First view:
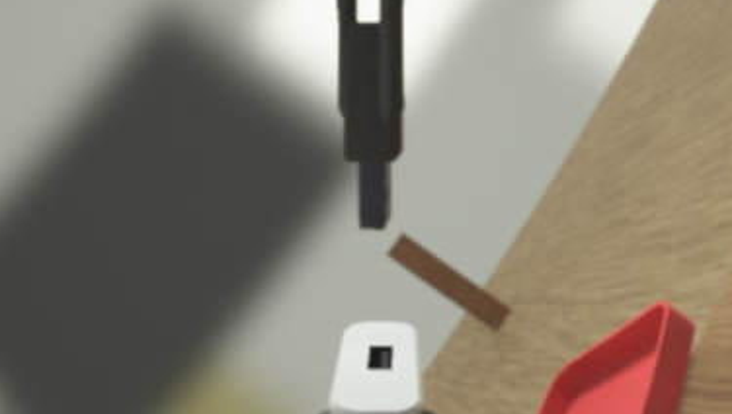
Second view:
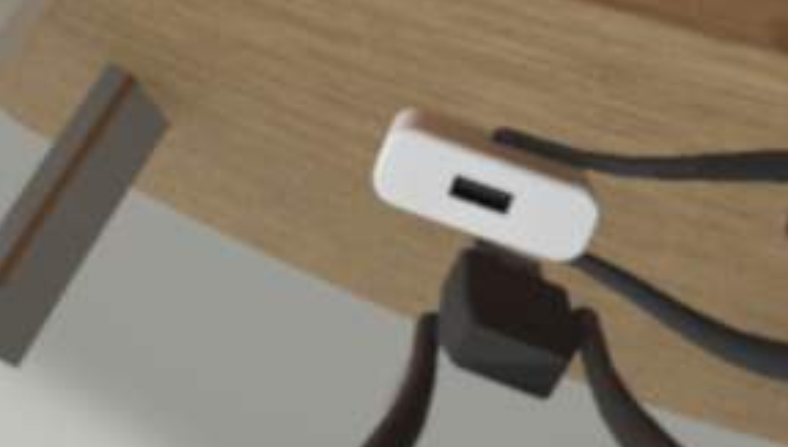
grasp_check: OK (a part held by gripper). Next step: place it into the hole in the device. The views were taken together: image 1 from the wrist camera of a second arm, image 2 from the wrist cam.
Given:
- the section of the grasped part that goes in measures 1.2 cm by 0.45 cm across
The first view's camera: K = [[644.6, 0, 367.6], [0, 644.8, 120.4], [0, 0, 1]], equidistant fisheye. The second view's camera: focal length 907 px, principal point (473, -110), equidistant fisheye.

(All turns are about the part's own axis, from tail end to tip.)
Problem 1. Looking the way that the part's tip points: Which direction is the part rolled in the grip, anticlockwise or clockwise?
clockwise
